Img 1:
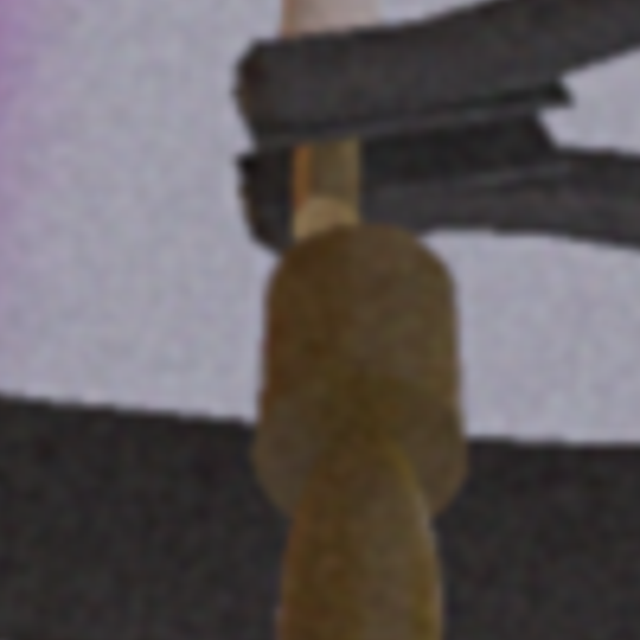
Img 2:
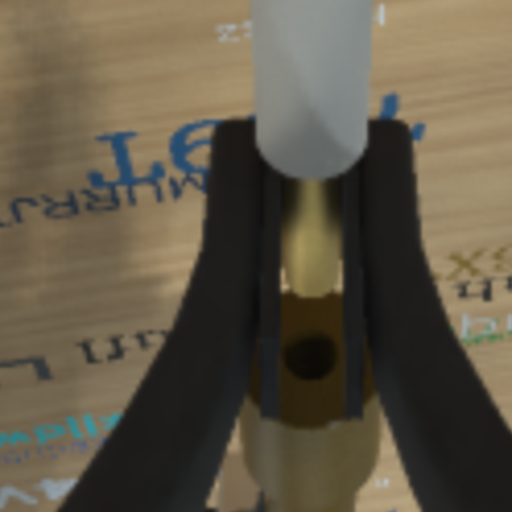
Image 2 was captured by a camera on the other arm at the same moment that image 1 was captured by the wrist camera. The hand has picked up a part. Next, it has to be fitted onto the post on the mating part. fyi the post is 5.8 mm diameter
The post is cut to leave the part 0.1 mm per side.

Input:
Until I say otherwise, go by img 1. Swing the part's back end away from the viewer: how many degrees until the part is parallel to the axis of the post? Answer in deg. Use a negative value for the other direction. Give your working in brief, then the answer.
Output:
Leading end at (361, 301)
30 mm back along its center line: (360, 543)
If it were straight, that would be at (360, 543)
The difference has a component of 0.0 px away from the viewer
At about 10.23 px/mm, that's 0.0 / 10.23 = 0.0 mm
Its back end leans asin(0.0 / 30) = 0° that way
Answer: 0

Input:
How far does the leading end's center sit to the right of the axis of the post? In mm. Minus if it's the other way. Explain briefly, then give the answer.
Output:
Leading end at (361, 301), post at (325, 225)
Gap along the axis ≈ 11.5 mm
Pushed straight on, it lands at (361, 224)
Its miss has a component of 35.2 px to the right
Scale that way ≈ 11.31 px/mm
Offset = 35.2 / 11.31 = 3.1 mm
Answer: 3.1

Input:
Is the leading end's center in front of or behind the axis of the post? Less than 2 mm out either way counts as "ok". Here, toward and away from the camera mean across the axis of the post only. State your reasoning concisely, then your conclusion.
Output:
Img 1: leading end at (361, 301), post at (325, 225)
Img 2: leading end at (310, 354), post at (311, 272)
Let g be the gap along the axis, d the offset away from img 1's camera, and s the offset to the right in img 1
s ≈ 3.1 mm
In img 1 it looks 6.3 mm out along the axis: 0.56 g + 0.83 d - 0.01 s = 6.3
In img 2 it looks -0.1 mm across the axis (right is positive): 1.0 d + 0.01 s = -0.1
Solving: g = 11.5 mm, d = -0.1 mm
Answer: ok
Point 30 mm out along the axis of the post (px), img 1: (320, 443)
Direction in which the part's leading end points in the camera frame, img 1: [-0.01, -0.56, 0.83]
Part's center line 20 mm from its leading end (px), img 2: (310, 437)
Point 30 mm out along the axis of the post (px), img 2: (311, 405)
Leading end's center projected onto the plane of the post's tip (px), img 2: (310, 299)

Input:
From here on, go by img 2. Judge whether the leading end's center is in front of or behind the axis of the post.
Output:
In front

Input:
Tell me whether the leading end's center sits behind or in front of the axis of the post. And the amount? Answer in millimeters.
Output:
3.1 mm in front
